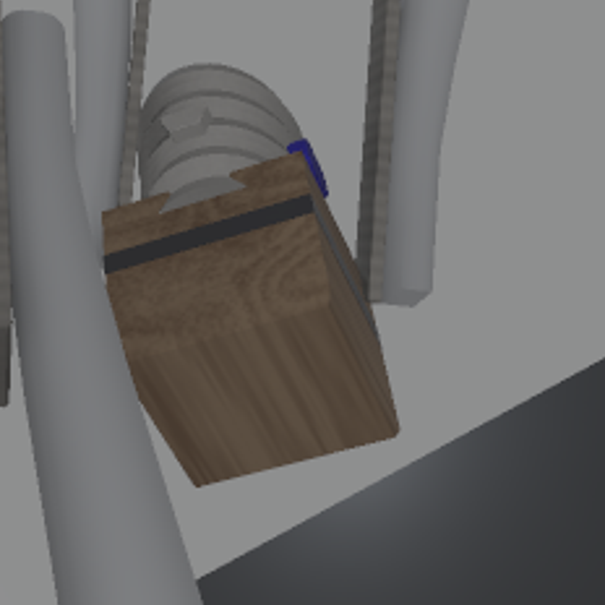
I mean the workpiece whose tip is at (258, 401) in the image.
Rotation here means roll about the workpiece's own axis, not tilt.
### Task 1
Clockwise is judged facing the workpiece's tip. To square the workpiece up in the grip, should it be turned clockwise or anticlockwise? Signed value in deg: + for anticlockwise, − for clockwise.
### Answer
-27
